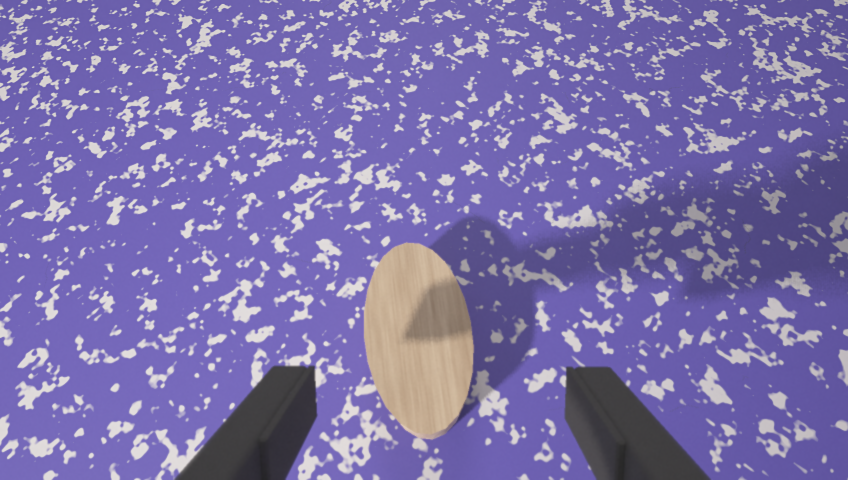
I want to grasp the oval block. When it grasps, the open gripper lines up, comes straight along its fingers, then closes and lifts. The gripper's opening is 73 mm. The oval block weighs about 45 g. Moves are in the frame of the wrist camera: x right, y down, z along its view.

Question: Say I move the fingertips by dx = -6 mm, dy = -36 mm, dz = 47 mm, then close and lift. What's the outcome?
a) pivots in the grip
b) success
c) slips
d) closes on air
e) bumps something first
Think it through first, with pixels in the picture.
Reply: Open fingertips: (330, 262) and (513, 261)
Their height above the table: 40 mm
Way in: clear.
Between the pads: nothing. They close 8 mm short of it.
Answer: d

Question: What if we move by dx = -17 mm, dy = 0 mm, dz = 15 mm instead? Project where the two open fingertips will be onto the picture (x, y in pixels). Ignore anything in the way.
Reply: (275, 376) and (498, 377)
